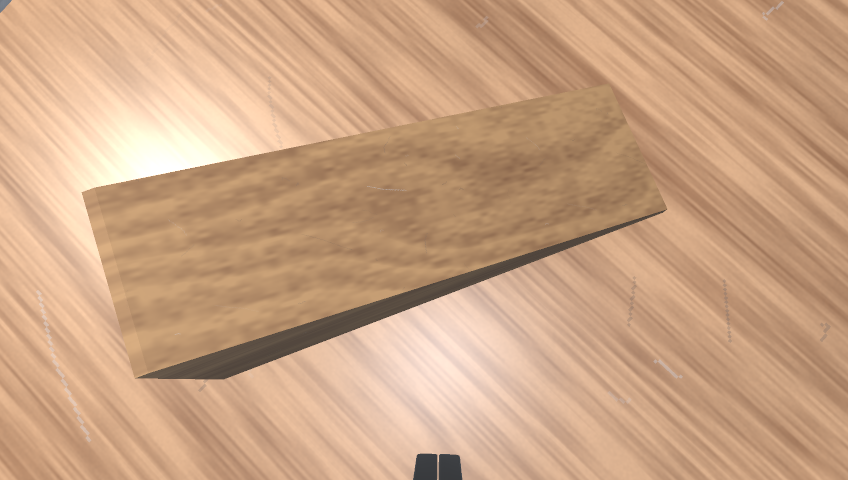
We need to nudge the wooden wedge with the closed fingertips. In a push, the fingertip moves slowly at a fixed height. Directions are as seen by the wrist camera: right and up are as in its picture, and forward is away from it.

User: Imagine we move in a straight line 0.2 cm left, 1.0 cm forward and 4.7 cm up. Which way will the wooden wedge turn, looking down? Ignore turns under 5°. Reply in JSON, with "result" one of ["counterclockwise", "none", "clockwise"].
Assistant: {"result": "counterclockwise"}

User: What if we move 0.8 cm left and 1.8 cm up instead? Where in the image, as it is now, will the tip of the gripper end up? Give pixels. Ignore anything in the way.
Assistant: (389, 366)
